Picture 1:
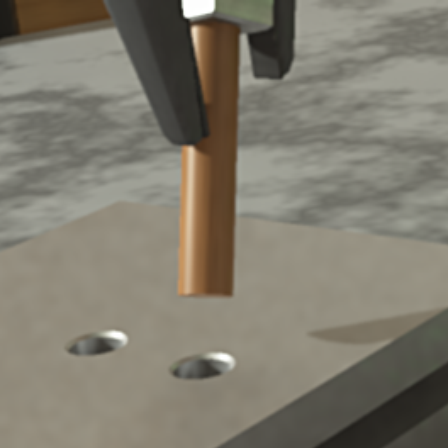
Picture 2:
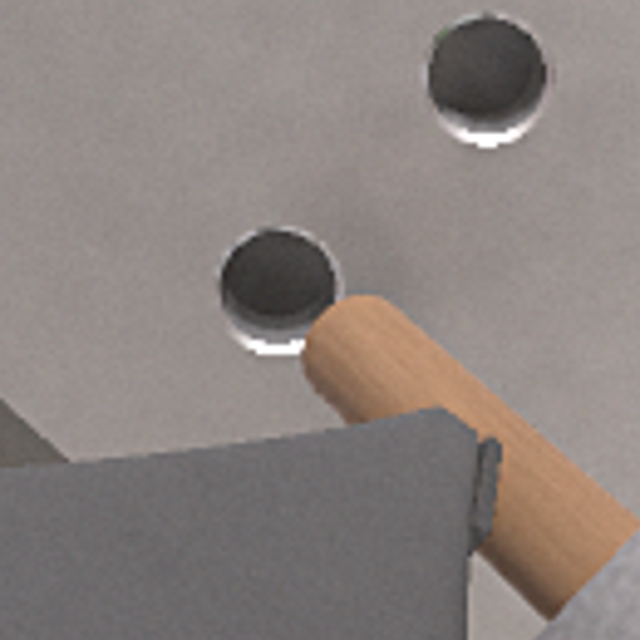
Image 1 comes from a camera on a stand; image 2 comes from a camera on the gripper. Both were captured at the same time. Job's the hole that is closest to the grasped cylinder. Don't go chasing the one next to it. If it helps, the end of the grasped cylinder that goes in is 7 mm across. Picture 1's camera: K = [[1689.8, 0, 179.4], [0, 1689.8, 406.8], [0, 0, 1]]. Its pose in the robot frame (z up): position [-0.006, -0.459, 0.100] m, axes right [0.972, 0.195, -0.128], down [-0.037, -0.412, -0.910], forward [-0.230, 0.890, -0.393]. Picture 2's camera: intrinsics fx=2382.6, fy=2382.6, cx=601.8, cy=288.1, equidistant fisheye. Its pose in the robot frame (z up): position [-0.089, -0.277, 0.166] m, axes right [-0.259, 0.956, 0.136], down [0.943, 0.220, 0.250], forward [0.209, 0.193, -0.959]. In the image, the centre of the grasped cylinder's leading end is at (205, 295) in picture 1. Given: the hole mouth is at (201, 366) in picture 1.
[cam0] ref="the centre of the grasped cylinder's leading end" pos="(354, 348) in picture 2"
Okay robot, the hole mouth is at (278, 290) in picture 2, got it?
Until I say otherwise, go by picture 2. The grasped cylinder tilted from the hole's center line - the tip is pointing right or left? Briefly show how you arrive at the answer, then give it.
Tip at (354, 348)
30 mm back along its center line: (609, 585)
If it were straight, that would be at (377, 519)
The difference has a component of 235.9 px right
At about 20.24 px/mm, that's 235.9 / 20.24 = 11.7 mm
Its tail end leans asin(11.7 / 30) = 23° that way, so its tip points left
Answer: Left

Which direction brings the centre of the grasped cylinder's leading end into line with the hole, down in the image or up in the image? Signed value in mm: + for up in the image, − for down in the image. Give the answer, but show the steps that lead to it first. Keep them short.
Tip at (354, 348), hole at (278, 290)
Gap along the axis ≈ 7.6 mm
Pushed straight in, it lands at (350, 315)
Its miss has a component of 27.8 px down in the image
Scale that way ≈ 15.33 px/mm
Offset = 27.8 / 15.33 = 1.8 mm
Answer: 1.8

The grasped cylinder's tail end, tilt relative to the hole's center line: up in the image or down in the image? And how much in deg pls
Down, 10 degrees
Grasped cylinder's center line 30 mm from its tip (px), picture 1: (212, 58)
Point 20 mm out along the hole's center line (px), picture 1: (181, 214)
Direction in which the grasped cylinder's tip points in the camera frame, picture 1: [-0.03, 1.00, 0.00]
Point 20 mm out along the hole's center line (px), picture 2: (279, 381)
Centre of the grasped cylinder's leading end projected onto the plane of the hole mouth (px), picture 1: (213, 351)

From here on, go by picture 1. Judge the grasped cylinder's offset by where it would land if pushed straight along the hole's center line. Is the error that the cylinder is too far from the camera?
Yes

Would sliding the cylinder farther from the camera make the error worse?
Yes
